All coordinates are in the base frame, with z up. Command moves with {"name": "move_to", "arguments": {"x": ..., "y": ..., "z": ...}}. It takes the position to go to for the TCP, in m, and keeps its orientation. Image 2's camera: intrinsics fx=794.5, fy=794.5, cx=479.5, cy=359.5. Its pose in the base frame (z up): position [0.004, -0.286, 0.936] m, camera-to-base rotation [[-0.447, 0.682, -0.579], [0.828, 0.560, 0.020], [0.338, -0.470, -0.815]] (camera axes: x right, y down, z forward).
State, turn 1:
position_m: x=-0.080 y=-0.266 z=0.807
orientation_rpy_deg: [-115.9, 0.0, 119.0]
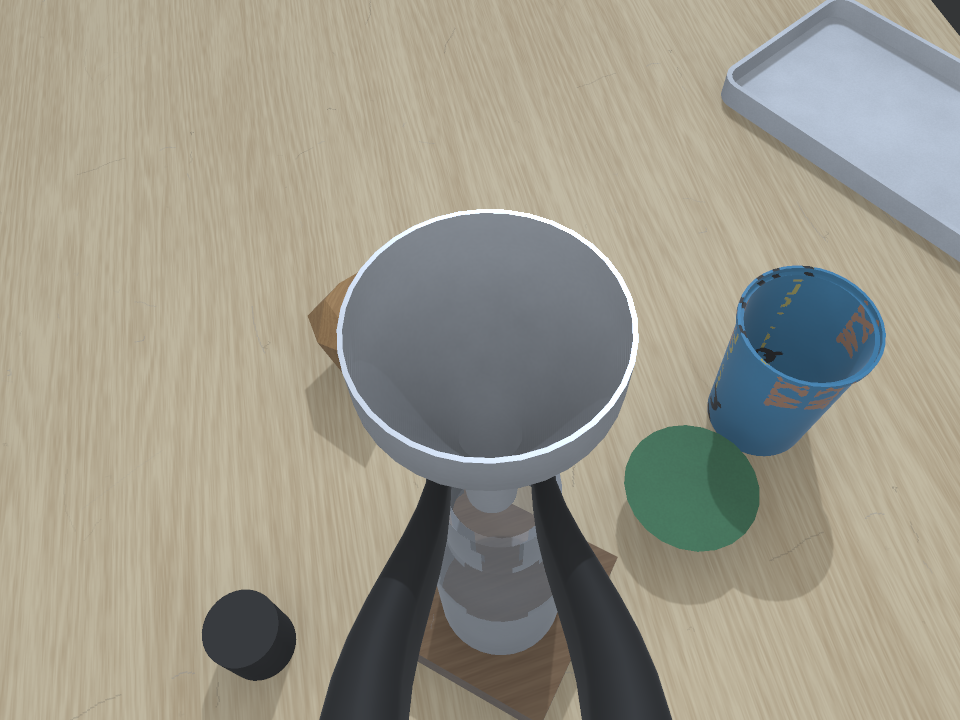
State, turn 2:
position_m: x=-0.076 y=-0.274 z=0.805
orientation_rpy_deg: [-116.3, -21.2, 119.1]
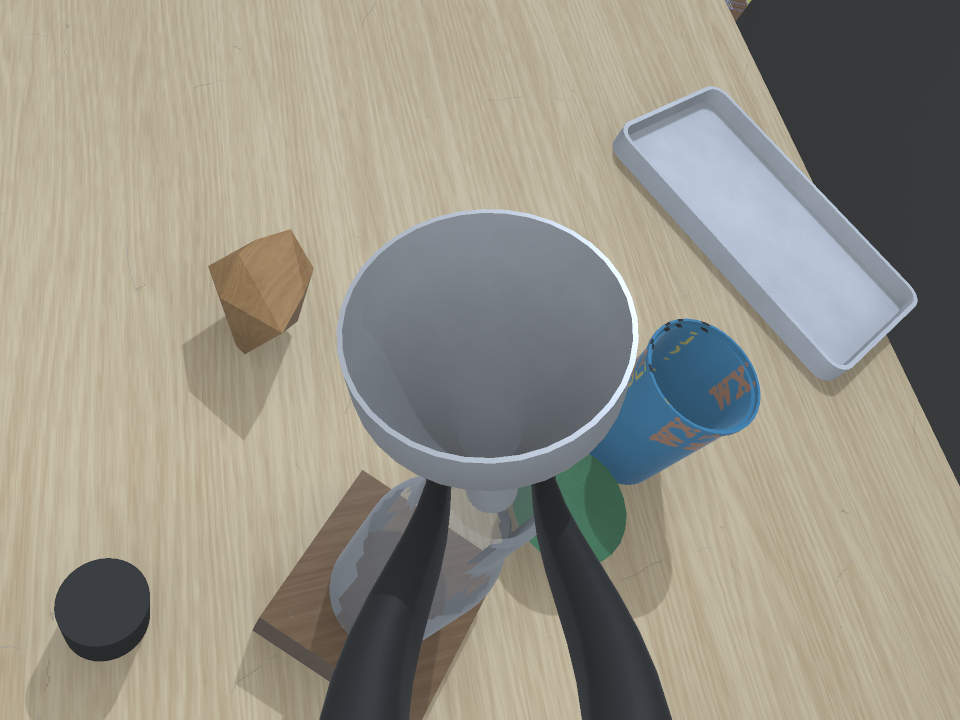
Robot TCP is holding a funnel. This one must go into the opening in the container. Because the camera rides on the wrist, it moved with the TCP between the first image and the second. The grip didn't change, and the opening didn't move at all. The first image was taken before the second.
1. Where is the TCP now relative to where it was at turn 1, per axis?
x=0.004 y=-0.008 z=-0.002

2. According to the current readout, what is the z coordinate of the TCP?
0.805
